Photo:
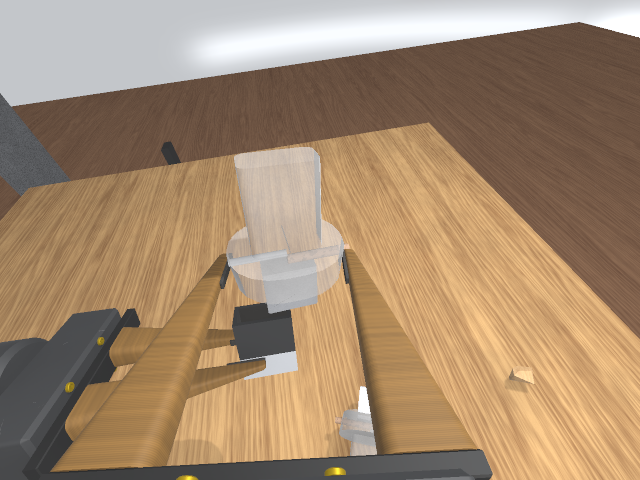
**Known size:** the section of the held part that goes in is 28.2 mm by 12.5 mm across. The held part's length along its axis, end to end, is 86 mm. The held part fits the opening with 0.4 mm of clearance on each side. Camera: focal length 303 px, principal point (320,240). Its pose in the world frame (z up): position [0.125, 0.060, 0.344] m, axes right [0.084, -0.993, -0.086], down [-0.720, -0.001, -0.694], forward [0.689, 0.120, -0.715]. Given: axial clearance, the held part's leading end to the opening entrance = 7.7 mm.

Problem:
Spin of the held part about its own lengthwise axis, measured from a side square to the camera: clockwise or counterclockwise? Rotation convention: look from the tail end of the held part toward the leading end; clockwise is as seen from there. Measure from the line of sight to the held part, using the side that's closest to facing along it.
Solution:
counterclockwise
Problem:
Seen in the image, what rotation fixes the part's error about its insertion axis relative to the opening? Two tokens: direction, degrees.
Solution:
clockwise 5
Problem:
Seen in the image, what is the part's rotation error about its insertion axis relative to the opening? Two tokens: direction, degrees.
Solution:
anticlockwise 5
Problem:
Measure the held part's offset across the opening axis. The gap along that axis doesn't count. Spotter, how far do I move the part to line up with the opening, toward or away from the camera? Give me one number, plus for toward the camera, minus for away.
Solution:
-5.1 mm
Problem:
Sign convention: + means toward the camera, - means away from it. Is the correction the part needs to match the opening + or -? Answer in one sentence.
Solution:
The correction is -.
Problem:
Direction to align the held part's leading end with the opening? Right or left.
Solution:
left
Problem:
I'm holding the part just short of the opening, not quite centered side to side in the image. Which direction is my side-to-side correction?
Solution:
Leftward.
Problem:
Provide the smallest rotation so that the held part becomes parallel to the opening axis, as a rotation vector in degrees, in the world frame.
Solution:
[-3, 9, 1]
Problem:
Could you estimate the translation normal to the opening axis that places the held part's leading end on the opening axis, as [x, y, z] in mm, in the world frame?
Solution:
[-0.9, 18.5, 0.2]
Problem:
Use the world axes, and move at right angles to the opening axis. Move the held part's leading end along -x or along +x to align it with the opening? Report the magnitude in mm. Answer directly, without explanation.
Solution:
-x, 0.9 mm
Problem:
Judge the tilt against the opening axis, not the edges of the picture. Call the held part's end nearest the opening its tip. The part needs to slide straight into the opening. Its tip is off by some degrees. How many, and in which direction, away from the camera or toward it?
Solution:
10 degrees, away from the camera.
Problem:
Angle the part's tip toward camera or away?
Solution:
toward
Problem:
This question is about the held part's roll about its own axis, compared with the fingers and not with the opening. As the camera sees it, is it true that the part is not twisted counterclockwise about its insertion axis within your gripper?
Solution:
No
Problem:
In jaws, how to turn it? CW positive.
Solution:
+13°
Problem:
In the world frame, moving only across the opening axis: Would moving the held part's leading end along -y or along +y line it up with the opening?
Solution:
+y
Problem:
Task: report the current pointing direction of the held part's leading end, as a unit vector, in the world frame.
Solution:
[-0.20, 0.05, -0.98]
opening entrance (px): (262,312)
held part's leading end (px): (291,301)
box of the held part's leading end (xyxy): [267, 289, 316, 313]
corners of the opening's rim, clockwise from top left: (238,308), (285,301), (287,315), (236,323)
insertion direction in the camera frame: [0.06, 0.90, 0.43]
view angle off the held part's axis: 44°
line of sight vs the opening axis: 53°
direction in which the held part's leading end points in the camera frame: [0.02, 0.82, 0.57]
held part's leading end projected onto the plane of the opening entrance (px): (292,311)
